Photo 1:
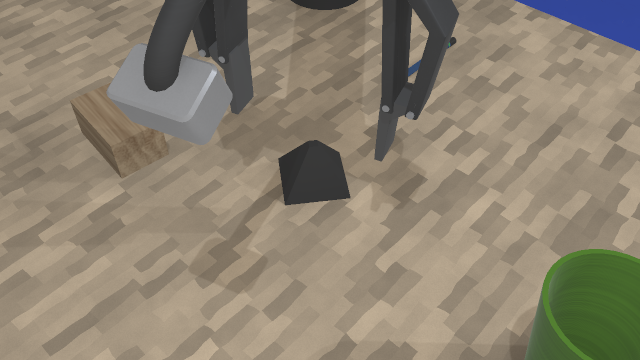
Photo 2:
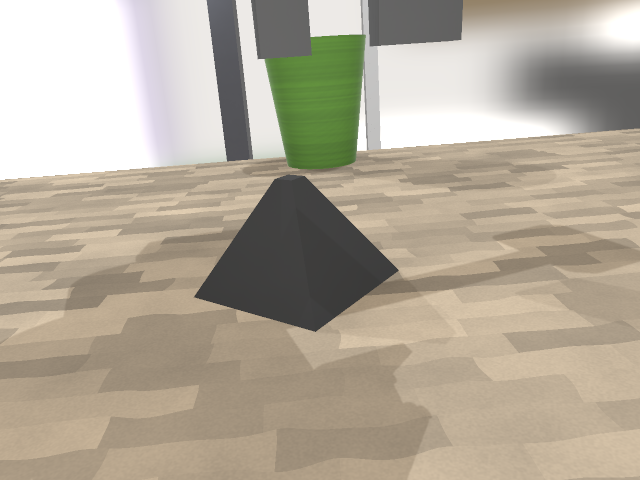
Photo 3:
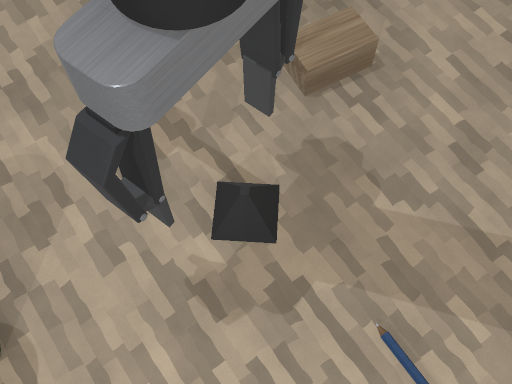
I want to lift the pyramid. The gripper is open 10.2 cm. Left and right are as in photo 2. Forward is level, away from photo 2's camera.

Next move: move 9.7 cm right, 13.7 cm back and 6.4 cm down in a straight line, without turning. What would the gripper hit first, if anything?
The wooden block
